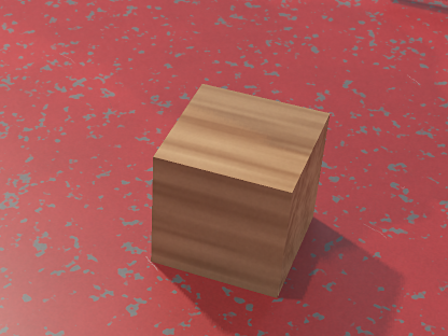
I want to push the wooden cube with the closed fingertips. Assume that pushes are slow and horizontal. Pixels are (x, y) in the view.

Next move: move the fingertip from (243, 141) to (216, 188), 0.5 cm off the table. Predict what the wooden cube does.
It slides, and turns counterclockwise by about 35° (seen from above).
